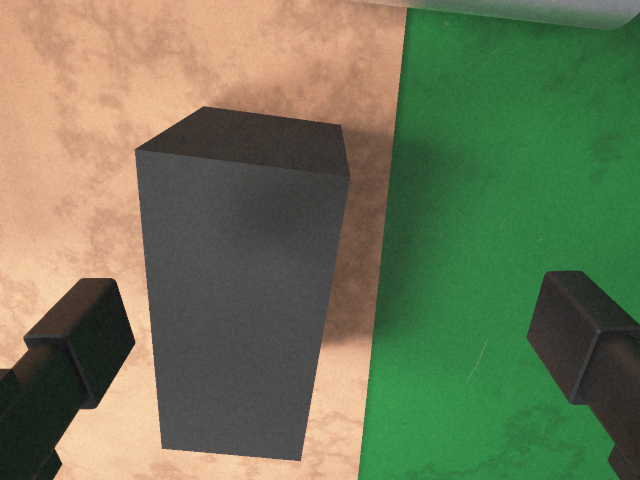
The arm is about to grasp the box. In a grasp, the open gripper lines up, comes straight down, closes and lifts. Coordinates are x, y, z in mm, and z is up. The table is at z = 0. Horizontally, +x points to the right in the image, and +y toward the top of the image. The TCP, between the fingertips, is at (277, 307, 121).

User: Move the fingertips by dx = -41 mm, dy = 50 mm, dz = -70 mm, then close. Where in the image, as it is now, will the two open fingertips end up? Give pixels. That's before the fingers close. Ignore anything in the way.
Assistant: (68, 83) and (364, 75)

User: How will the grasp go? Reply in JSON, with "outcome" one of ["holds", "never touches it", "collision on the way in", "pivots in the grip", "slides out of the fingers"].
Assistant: {"outcome": "never touches it"}

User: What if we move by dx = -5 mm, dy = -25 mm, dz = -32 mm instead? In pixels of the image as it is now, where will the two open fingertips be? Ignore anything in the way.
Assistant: (168, 311) and (460, 307)

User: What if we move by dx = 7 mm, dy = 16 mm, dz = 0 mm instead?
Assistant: (141, 261) and (580, 254)

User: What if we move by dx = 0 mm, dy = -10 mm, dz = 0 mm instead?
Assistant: (135, 341) and (524, 336)

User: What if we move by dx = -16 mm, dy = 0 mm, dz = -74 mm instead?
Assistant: (166, 204) and (416, 199)
